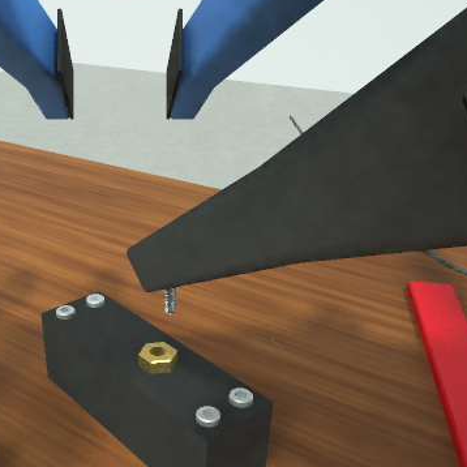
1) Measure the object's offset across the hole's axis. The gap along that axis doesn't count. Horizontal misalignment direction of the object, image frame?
right
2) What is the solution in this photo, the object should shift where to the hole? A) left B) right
A
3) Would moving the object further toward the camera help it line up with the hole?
Yes
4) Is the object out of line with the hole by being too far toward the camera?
No
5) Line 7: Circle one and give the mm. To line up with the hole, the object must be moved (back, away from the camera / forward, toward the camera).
Forward, toward the camera, 6 mm
